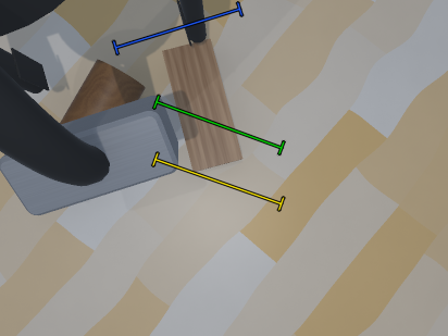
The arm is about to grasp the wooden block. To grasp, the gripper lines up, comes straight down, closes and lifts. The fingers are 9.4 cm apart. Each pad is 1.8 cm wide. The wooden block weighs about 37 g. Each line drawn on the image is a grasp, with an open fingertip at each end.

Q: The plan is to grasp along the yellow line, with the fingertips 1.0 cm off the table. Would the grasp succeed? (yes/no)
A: no
